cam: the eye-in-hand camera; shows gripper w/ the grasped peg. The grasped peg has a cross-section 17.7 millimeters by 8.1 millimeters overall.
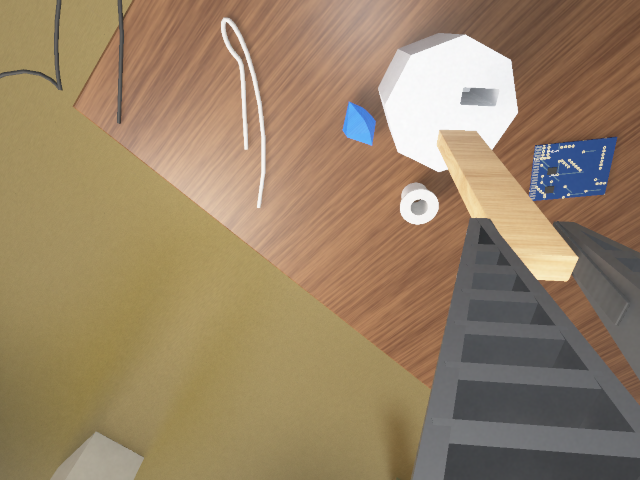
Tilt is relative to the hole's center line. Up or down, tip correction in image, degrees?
Down 4.7°
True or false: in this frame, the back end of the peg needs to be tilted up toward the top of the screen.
True
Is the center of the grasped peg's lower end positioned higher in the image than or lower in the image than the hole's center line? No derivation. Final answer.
lower
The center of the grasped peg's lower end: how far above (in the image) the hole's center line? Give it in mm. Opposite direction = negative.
-15.9
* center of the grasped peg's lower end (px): (456, 138)
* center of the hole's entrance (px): (479, 96)
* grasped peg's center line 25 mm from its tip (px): (468, 157)
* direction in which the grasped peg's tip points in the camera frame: [0.08, -0.55, 0.83]
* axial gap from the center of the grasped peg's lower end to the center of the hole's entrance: 21.0 mm
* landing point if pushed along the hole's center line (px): (447, 128)
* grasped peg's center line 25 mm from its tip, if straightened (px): (470, 153)
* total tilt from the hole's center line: 4.7°
